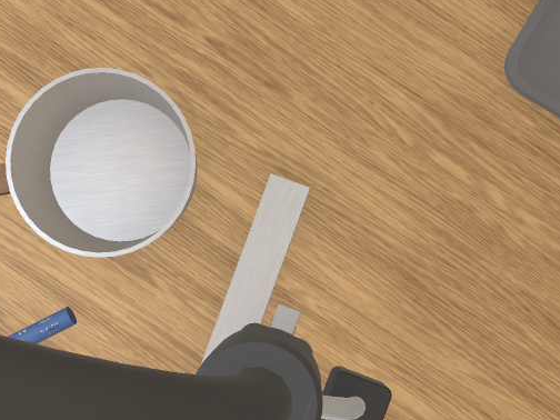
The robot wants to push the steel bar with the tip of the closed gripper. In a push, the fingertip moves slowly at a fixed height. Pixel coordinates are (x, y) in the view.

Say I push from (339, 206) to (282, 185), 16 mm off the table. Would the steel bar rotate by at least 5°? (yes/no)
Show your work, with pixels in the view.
In the view, it goes mostly left.
The center of mass is at (254, 280).
The push's line passes above the center of mass.
Pushing left, above the center of mass, turns it counterclockwise.
Answer: yes
